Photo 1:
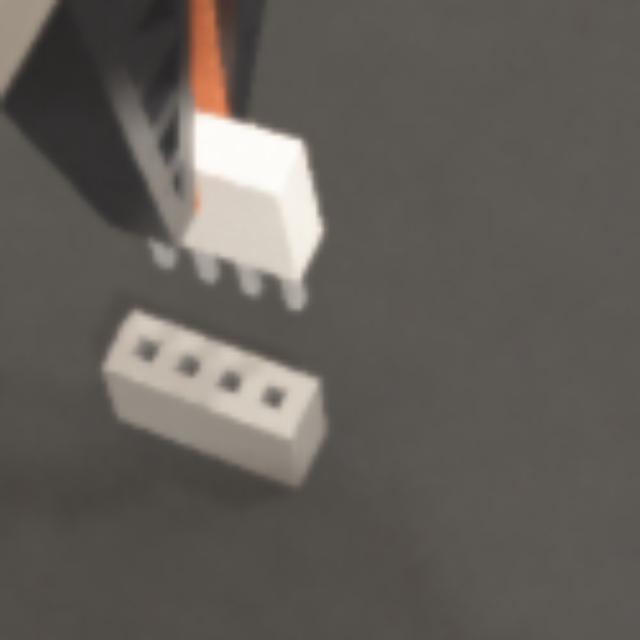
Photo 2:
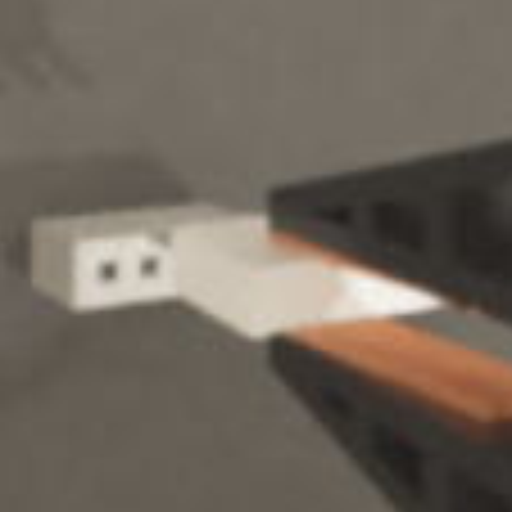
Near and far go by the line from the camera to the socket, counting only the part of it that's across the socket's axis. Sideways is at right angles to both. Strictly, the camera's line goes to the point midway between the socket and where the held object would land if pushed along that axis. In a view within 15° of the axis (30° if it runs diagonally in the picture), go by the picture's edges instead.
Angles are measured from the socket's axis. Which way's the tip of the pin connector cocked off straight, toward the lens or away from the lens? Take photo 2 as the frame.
Away
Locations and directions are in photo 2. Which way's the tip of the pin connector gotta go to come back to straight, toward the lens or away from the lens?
Toward
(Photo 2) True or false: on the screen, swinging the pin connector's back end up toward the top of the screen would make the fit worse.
False
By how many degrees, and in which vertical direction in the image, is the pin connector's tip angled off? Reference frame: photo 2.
2° up
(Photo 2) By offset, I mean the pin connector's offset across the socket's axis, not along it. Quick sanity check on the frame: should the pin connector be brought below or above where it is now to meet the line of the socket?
Below
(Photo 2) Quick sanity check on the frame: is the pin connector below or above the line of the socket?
Above
